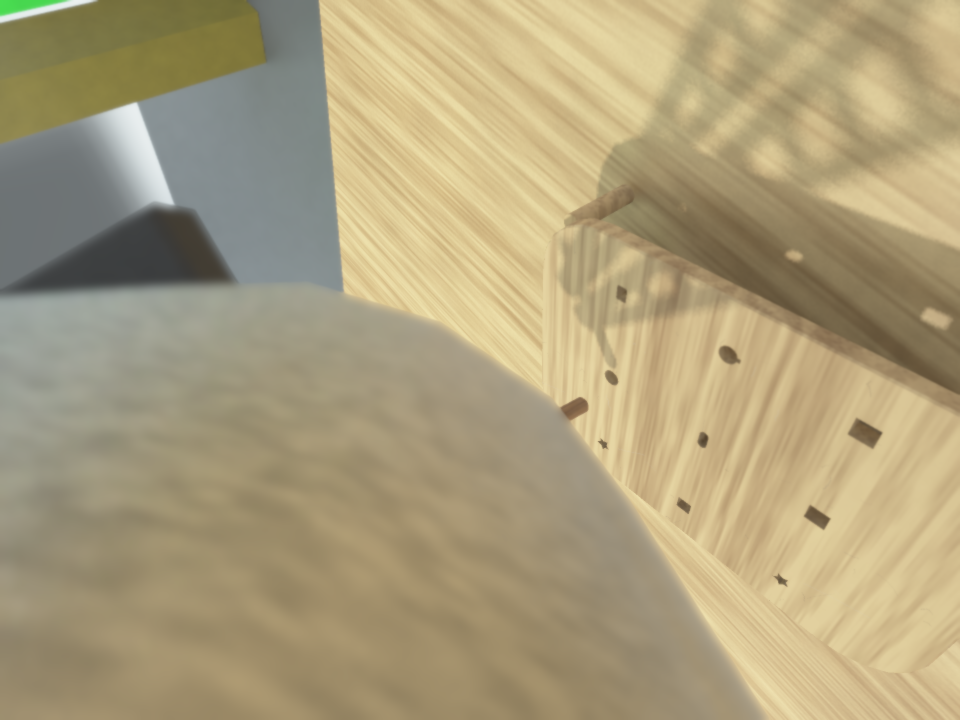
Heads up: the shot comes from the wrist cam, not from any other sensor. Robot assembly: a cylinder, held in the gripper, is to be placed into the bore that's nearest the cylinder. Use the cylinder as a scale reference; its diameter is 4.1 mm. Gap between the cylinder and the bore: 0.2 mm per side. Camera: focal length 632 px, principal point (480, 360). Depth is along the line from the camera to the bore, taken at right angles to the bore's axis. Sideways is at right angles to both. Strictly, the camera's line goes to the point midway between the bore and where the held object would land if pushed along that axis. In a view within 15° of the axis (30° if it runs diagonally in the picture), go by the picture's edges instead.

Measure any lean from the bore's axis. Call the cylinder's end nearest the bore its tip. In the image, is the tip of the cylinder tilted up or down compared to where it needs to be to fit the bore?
down

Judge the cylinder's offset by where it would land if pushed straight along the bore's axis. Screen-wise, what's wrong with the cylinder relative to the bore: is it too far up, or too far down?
It's too far down on the screen.

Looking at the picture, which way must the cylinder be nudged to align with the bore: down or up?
Up

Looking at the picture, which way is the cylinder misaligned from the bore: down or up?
Down
